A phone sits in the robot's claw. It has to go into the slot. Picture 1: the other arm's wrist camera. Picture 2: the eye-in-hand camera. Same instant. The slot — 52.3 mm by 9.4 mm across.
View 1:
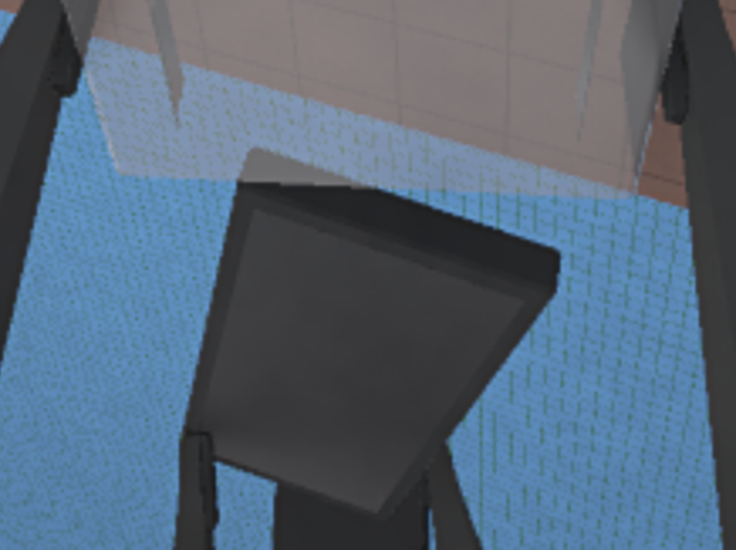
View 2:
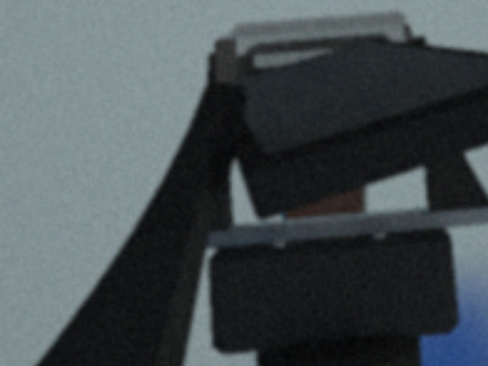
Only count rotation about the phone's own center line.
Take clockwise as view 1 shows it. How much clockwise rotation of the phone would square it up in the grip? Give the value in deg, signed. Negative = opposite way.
-18
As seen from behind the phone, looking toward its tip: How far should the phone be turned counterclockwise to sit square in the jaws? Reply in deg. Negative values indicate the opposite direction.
-18
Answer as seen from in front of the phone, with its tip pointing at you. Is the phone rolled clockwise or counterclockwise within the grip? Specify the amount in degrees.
18° clockwise
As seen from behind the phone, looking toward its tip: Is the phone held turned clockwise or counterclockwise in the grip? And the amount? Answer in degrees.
18° counterclockwise
